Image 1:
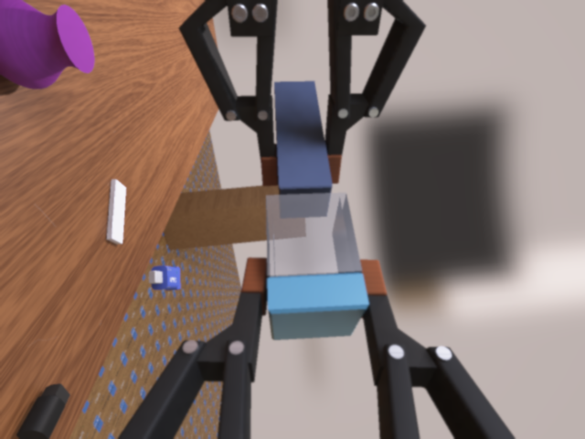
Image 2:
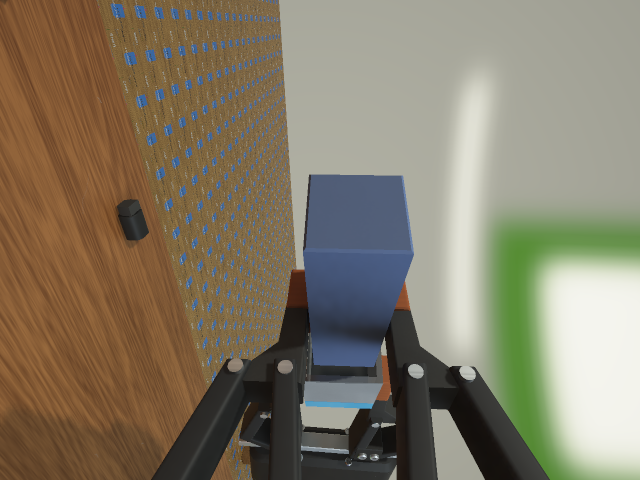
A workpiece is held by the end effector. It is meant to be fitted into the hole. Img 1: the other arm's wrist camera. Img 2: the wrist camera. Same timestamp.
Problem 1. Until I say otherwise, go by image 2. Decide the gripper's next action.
It's lined up and straight, so push it straight in.
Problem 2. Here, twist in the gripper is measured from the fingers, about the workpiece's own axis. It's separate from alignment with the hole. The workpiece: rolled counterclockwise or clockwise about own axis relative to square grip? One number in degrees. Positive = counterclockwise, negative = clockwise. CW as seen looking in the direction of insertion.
0
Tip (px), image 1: [304, 203]
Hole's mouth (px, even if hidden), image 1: [304, 217]
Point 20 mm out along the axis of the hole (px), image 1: [301, 187]
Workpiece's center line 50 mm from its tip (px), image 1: [297, 137]
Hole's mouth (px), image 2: [341, 341]
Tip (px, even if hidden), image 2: [343, 337]
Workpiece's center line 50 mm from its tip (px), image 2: [349, 283]
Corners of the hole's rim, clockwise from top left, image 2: [310, 310], [373, 311], [376, 376], [306, 374]
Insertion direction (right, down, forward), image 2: [0.02, 0.59, 0.81]
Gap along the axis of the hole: 7.8 mm
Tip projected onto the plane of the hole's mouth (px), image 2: [343, 343]
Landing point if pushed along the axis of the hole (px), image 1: [306, 216]
